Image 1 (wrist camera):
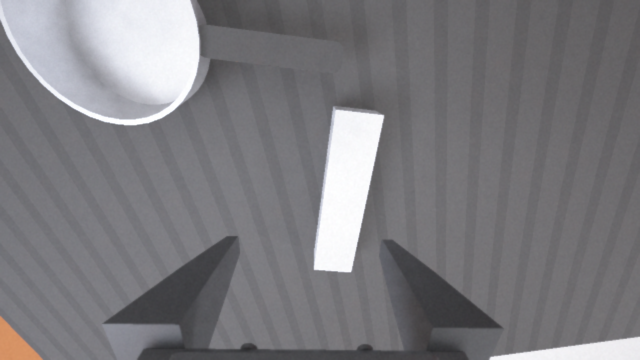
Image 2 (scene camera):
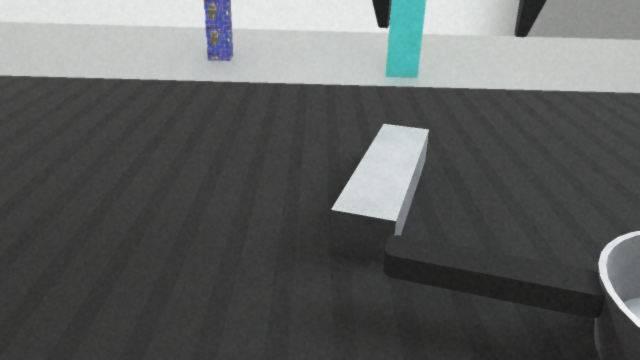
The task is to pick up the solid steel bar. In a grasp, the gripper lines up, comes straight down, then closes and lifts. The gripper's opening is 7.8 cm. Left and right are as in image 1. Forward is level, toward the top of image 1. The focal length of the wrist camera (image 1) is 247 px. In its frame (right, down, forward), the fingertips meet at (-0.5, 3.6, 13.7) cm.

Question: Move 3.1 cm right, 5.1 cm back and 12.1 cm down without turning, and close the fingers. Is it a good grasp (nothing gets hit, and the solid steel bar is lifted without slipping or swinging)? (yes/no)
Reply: no

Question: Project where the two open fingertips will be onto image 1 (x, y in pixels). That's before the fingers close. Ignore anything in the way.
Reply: (305, 212) and (377, 214)
